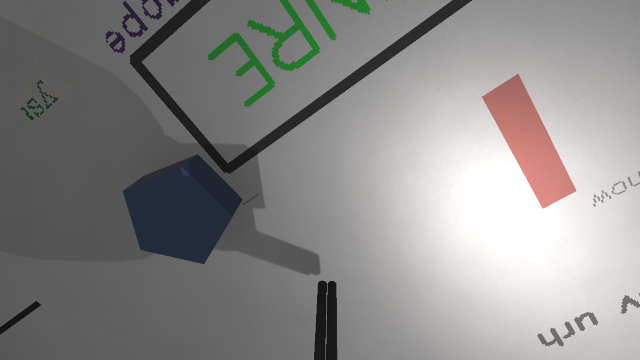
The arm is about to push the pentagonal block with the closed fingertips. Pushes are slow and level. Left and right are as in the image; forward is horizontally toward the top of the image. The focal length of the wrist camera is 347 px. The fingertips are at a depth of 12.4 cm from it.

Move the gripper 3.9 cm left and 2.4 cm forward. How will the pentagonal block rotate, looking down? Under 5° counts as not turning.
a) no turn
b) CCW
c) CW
a

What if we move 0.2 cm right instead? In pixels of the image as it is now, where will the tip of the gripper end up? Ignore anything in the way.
[332, 288]

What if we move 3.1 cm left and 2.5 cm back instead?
[247, 338]
